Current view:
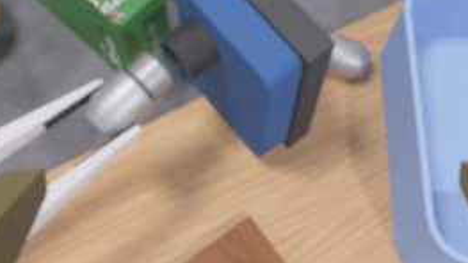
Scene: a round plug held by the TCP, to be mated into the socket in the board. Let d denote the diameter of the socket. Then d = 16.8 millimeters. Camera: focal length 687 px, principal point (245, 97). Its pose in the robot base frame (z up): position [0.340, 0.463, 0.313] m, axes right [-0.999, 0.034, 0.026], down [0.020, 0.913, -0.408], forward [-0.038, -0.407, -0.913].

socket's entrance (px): (174, 60)
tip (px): (163, 64)
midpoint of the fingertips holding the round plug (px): (121, 105)
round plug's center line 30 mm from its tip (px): (105, 118)
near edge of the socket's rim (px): (178, 58)
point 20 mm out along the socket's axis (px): (133, 89)
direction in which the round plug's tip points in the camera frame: [0.69, -0.69, 0.22]
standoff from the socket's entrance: 6.3 mm
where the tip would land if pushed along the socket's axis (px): (176, 55)
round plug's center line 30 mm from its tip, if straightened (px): (98, 108)
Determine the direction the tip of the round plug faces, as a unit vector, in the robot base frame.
[-0.72, -0.69, 0.10]
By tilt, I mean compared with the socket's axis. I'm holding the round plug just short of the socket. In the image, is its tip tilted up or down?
Up
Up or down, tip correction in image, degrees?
Down 9°
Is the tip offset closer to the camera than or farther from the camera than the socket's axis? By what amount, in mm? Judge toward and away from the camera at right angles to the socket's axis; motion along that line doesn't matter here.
Can't tell exactly from this view: somewhere between 20.0 mm closer and 6.0 mm closer. A closer look or another angle would help.
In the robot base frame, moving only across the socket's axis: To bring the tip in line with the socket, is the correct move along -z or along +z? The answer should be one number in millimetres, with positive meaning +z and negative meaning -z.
-7.9
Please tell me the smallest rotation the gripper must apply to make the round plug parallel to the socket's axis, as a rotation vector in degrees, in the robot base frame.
[3, -4, -7]
